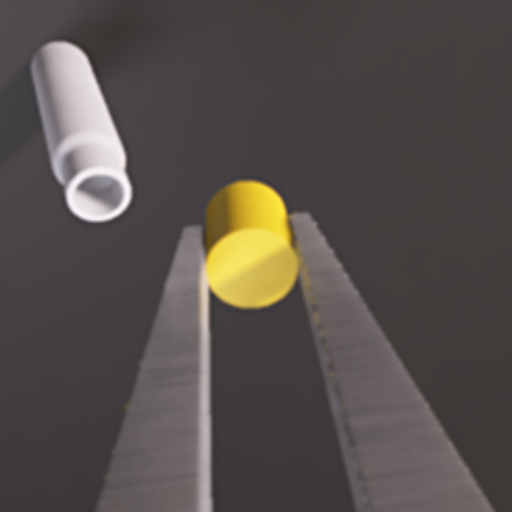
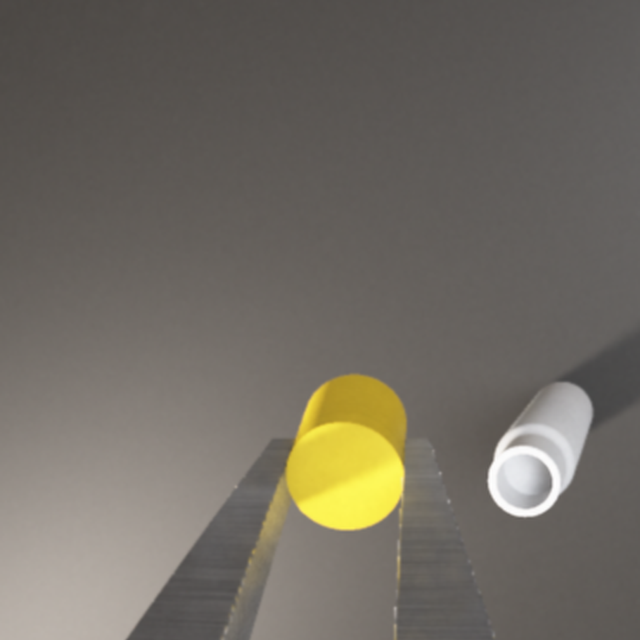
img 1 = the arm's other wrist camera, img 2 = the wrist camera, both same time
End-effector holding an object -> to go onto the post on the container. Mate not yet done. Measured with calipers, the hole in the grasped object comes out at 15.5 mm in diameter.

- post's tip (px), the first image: (99,195)
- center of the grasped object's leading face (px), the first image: (245,217)
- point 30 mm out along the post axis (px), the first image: (124,275)
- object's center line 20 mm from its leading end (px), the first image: (250,258)
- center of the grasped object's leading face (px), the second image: (355,422)
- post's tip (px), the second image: (524,481)
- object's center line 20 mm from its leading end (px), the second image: (346,465)
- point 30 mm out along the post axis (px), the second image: (498,529)
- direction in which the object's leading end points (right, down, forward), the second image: [-0.04, -0.34, 0.94]
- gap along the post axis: 7.9 mm
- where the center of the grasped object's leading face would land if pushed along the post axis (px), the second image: (368,415)
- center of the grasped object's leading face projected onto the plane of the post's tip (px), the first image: (235,200)

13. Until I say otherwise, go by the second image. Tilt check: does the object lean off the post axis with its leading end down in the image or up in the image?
up

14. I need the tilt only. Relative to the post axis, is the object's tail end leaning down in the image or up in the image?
down

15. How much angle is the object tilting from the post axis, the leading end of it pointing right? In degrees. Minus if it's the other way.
-14

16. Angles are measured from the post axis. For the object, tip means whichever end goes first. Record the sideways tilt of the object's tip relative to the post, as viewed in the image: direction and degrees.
Left, 14°

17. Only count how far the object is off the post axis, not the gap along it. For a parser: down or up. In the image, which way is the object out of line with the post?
up

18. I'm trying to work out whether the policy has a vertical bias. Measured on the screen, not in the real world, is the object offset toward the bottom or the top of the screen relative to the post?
Top

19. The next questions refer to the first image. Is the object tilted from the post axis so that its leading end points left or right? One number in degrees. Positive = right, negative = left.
12

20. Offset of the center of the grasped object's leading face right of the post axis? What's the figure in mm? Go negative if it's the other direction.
29.2
